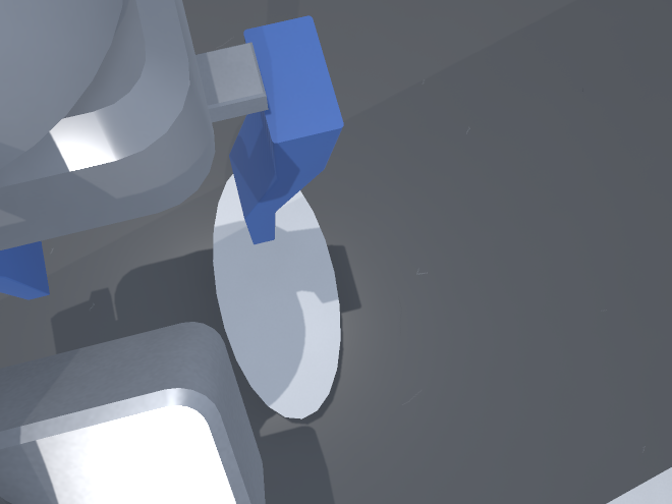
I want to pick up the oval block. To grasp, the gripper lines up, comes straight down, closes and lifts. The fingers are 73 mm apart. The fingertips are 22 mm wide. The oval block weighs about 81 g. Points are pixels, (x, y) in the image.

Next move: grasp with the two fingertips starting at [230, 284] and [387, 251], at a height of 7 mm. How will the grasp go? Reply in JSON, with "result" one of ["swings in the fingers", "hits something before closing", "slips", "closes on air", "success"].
{"result": "hits something before closing"}
